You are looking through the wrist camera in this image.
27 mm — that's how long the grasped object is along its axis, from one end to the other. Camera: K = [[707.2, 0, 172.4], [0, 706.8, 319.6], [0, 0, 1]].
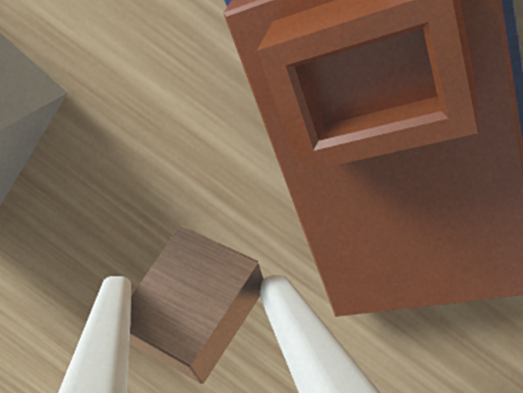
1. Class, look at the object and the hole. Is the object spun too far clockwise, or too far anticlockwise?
clockwise
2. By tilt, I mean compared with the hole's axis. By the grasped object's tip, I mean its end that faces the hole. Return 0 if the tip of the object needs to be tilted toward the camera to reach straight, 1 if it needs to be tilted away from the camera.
1
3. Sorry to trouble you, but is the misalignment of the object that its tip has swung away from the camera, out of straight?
No
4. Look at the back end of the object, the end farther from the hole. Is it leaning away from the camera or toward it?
Away
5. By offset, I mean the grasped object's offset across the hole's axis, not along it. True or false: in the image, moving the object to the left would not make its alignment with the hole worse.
False
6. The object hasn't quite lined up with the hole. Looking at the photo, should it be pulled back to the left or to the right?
It should be pulled back to the right.
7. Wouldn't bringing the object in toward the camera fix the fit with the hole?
Yes
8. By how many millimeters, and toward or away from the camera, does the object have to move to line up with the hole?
32.5 mm toward the camera.
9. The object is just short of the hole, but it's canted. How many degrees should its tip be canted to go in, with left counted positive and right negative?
+13°
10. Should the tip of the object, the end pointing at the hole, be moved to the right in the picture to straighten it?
No
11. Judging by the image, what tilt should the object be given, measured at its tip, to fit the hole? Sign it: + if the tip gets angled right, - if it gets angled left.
-13°
